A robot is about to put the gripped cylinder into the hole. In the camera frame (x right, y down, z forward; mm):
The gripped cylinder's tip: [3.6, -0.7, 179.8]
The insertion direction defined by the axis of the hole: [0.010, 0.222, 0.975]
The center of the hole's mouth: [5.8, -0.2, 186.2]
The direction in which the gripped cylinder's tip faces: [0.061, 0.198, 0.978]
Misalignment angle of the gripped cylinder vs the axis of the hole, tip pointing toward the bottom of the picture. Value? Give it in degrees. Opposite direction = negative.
-1

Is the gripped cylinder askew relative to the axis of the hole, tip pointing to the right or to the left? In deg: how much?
3° right

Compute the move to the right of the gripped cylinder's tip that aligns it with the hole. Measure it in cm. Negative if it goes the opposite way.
0.2

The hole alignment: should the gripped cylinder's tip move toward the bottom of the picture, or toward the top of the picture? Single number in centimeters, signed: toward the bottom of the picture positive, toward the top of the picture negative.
-0.1
